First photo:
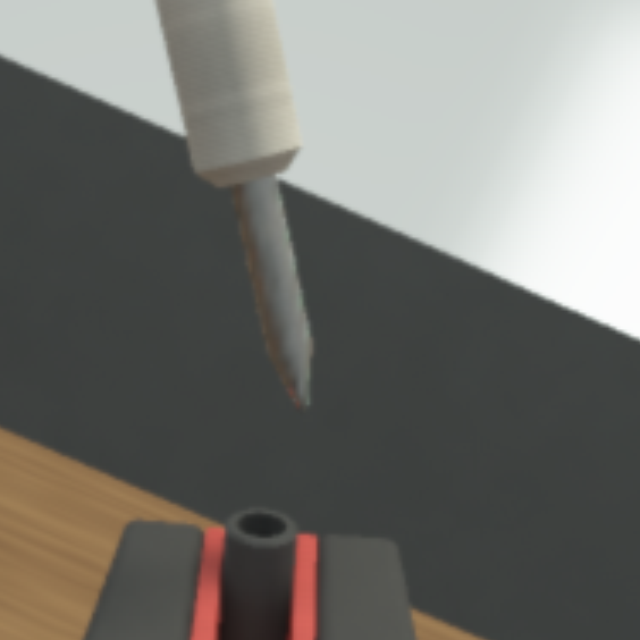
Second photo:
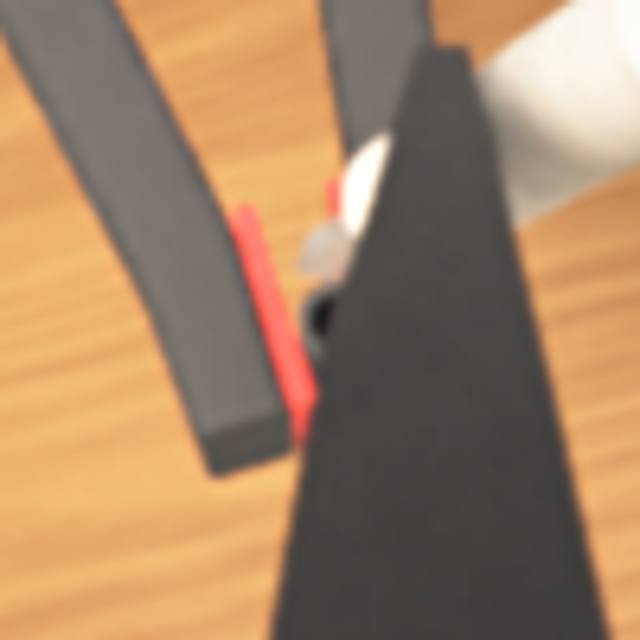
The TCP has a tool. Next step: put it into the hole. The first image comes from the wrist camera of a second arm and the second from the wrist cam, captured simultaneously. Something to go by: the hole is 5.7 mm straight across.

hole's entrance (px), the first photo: (261, 525)
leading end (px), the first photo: (303, 412)
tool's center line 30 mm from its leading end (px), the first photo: (240, 121)
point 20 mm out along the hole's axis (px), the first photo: (274, 358)
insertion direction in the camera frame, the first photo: [-0.04, 0.87, 0.49]
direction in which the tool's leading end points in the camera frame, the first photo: [0.23, 0.93, 0.29]
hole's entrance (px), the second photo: (337, 319)
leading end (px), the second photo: (300, 270)
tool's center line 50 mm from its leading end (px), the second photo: (538, 125)
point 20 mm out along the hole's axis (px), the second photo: (341, 257)
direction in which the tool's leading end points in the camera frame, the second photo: [-0.34, 0.39, 0.86]
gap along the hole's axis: 1.48 cm
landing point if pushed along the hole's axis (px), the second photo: (300, 315)
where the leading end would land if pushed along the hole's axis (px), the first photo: (292, 534)
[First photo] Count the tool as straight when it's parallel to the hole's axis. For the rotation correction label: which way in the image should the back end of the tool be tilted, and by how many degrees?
Right, 17.0°
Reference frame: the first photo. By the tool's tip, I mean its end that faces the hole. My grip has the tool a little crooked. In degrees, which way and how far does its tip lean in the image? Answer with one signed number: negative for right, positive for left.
-17.0°
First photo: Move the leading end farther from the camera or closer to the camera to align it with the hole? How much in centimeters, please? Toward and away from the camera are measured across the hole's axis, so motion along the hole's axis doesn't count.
farther, 0.15 cm
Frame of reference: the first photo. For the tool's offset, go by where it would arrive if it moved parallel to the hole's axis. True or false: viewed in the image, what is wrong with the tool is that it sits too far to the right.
True
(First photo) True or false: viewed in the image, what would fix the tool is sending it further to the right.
False
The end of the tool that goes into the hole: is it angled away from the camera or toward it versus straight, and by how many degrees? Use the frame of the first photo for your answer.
Toward the camera, 10.7°
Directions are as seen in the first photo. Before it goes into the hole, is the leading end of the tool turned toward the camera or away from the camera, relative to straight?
toward
